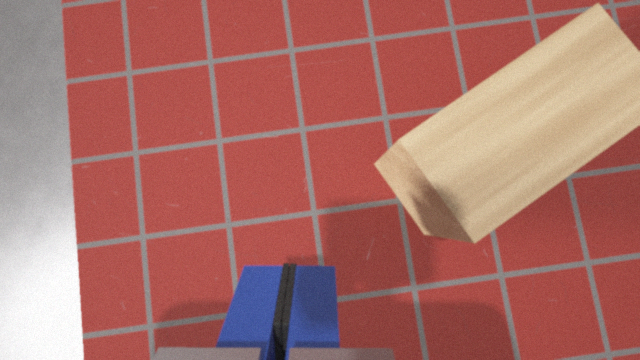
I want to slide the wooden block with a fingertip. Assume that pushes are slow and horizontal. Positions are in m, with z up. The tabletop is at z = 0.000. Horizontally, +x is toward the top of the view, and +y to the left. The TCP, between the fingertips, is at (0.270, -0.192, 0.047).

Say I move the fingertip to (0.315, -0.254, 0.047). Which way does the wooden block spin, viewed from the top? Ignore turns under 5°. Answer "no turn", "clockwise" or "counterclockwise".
no turn

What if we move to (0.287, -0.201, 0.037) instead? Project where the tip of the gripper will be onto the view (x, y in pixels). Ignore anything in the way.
(321, 235)

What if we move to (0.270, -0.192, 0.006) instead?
(299, 270)

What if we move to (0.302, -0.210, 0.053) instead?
(349, 189)

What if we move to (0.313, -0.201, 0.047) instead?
(321, 159)

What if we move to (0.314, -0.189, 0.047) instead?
(285, 156)
